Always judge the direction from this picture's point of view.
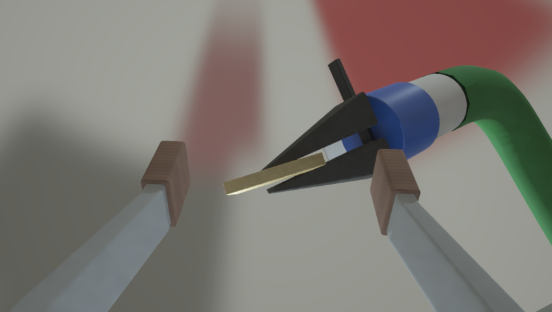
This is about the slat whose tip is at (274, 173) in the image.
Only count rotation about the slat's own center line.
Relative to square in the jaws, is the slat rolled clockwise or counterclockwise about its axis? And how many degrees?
clockwise, 7 deg

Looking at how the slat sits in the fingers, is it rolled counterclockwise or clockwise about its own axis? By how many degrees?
clockwise, 7 deg
